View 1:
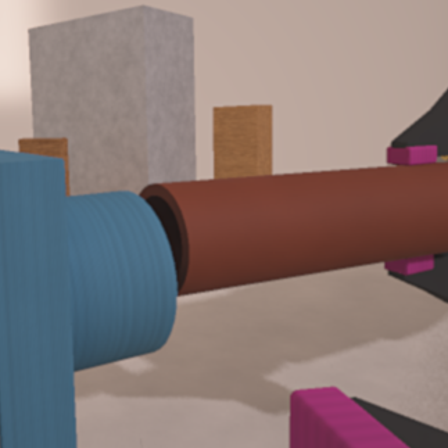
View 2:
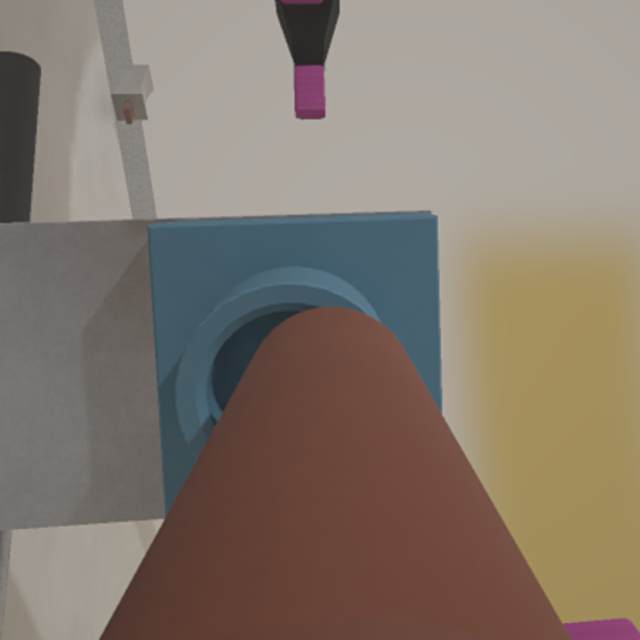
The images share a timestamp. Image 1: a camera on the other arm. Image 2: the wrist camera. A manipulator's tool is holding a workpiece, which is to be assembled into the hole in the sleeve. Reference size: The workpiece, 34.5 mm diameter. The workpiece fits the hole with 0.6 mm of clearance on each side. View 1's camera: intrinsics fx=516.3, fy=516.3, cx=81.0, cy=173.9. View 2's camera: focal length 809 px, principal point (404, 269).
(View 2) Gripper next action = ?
Swing the workpiece's rear end 2 degrees toward the bottom of the picture, pivoting on its tip. Move the workpiece 8.5 mm to the left and 2.7 mm toward the bottom of the picture. Then guide it straight in.
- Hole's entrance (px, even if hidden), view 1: (132, 269)
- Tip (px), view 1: (157, 240)
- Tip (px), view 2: (331, 390)
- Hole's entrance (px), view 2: (290, 394)
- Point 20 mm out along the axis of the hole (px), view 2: (287, 421)
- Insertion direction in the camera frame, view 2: [-0.11, -0.10, 0.99]
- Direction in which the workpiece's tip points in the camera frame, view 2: [-0.09, -0.06, 0.99]
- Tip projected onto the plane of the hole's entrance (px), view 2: (330, 381)
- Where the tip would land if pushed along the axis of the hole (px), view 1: (135, 243)

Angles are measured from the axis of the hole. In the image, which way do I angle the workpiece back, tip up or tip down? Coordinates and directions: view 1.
Tip down

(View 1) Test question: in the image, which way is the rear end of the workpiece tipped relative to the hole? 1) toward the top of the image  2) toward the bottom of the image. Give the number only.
2

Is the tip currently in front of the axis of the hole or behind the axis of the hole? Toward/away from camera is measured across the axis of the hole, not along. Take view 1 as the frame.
In front

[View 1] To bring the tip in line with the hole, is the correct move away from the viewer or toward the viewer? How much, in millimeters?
4.9 mm away
